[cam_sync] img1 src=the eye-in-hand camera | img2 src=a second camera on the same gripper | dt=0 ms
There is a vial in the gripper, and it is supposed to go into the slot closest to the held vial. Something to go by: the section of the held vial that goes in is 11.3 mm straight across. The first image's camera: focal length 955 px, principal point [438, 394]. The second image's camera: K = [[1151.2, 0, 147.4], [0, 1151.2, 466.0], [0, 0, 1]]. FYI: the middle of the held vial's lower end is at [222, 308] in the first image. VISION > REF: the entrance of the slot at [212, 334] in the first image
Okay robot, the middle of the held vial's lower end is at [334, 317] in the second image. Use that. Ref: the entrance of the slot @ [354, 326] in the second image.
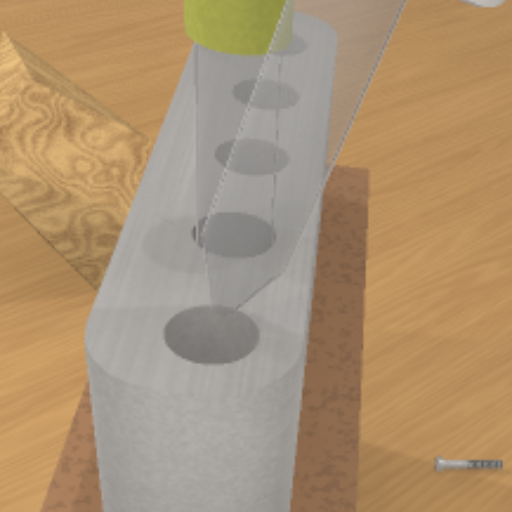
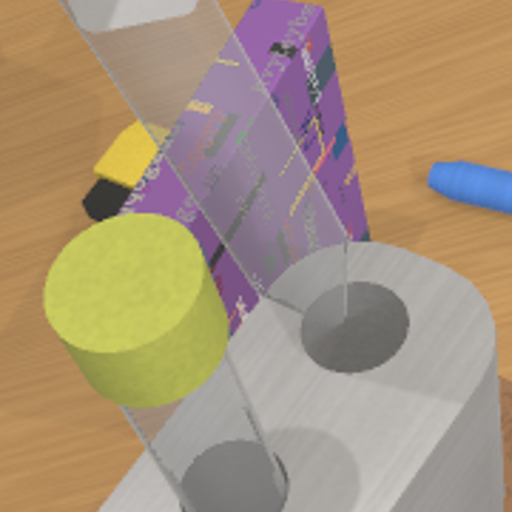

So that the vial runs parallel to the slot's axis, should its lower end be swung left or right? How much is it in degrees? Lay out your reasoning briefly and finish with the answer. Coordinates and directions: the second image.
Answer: Lower end at [334, 317]
30 mm back along its center line: [212, 119]
If it were straight, that would be at [285, 133]
The difference has a component of 68.7 px left
At about 10.99 px/mm, that's 68.7 / 10.99 = 6.3 mm
Its back end leans asin(6.3 / 30) = 12° that way, so its lower end points right
So: 12° left

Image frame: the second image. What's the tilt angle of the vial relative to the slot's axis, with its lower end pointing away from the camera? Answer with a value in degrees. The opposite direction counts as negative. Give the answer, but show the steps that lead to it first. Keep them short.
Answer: If it were straight, the vial would be seen about 35° from end-on
It's seen about 47° from end-on
Its back end leans 47 - 35 = 12° farther from the camera, so its lower end points closer to the camera
So: -12

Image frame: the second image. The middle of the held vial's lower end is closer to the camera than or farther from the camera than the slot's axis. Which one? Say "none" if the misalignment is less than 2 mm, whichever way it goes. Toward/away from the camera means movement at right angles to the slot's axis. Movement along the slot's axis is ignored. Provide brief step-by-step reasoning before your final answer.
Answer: The second image: lower end at [334, 317], slot at [354, 326]
The first image: lower end at [222, 308], slot at [212, 334]
Let g be the gap along the axis, d the offset away from the second image's camera, and s the offset to the right in the second image
s ≈ -1.8 mm
In the second image it looks 1.6 mm out along the axis: 0.56 g + 0.83 d + 0.01 s = 1.6
In the first image it looks 3.4 mm out along the axis: 0.77 g - 0.5 d - 0.39 s = 3.4
Solving: g = 3.3 mm, d = -0.3 mm
So: none
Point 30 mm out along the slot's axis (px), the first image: [213, 126]
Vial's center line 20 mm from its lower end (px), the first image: [272, 184]
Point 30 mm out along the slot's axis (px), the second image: [310, 150]
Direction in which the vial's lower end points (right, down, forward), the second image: [0.50, 0.53, 0.68]
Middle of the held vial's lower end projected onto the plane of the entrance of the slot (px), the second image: [339, 332]
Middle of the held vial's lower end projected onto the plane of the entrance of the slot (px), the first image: [221, 327]

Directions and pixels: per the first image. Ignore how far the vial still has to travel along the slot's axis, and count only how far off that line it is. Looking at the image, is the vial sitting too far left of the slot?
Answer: No

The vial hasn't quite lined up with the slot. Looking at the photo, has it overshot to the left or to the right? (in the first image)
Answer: It has overshot to the right.
